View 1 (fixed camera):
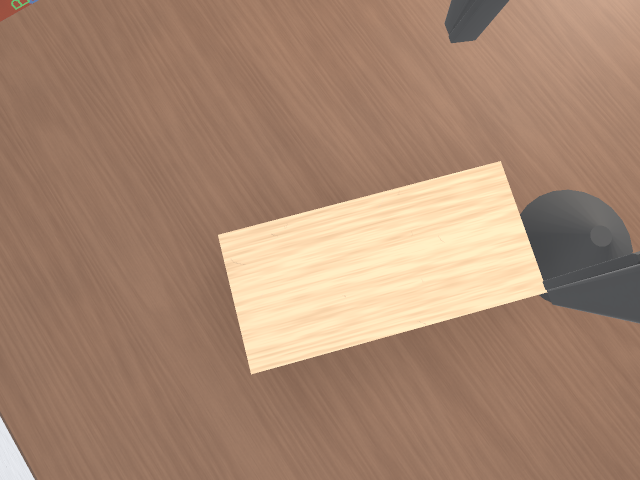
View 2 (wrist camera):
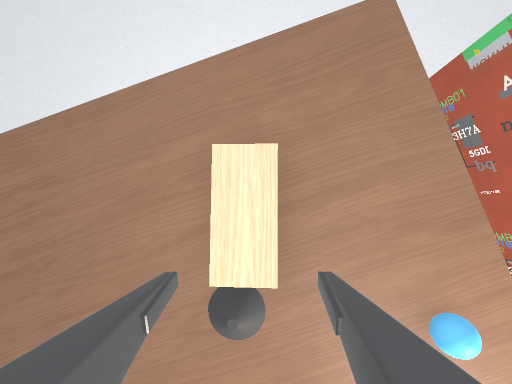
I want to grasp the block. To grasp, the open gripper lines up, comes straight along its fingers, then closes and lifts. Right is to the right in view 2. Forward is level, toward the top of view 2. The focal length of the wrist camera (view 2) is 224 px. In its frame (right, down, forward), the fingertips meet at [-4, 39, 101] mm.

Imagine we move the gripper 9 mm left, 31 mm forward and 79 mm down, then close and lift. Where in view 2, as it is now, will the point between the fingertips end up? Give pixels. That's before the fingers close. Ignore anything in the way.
[244, 207]

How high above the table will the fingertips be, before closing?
34 mm

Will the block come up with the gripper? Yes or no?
Yes

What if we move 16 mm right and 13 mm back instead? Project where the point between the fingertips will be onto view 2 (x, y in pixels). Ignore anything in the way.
[283, 308]

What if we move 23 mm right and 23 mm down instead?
[291, 265]
